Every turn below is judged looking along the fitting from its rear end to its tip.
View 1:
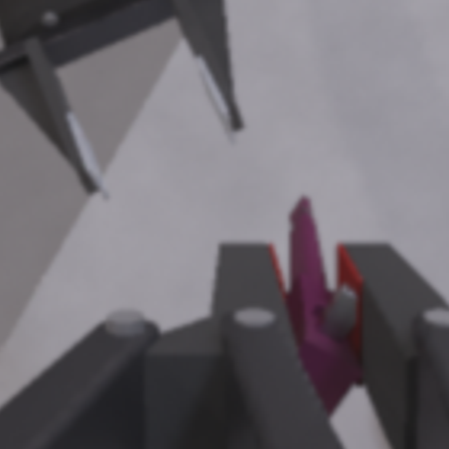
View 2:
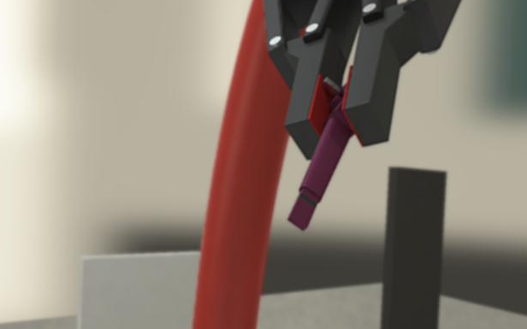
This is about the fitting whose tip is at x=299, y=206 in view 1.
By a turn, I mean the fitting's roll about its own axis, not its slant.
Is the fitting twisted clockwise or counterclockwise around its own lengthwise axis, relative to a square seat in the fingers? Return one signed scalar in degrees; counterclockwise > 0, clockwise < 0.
-29.9
